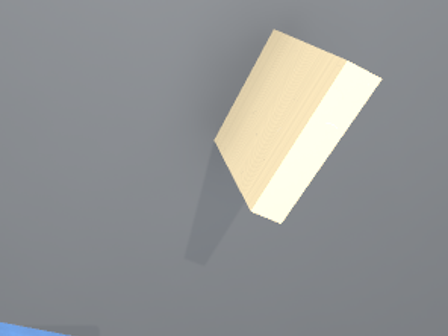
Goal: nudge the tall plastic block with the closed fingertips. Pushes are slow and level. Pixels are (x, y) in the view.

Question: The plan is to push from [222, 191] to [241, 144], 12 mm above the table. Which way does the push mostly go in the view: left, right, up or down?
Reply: up

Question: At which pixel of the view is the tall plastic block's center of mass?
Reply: [277, 117]

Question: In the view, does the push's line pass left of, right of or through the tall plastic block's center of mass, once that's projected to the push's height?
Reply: Through it

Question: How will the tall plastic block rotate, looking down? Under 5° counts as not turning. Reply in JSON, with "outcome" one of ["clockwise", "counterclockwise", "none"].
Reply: {"outcome": "none"}
